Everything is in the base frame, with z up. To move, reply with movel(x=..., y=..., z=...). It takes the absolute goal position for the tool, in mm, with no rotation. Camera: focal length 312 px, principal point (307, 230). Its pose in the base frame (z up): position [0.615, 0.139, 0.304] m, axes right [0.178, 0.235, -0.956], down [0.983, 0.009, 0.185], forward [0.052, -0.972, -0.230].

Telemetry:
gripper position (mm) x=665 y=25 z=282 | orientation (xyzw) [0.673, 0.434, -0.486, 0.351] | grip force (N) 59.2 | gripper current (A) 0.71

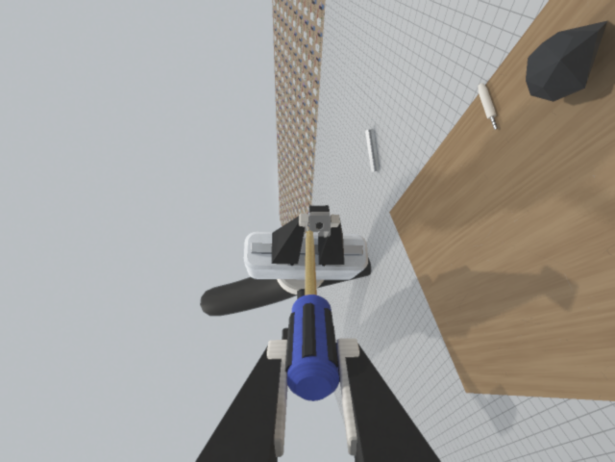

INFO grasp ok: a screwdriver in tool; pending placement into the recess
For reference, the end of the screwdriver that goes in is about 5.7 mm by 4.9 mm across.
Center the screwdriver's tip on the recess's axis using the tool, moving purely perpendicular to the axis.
movel(x=672, y=25, z=275)
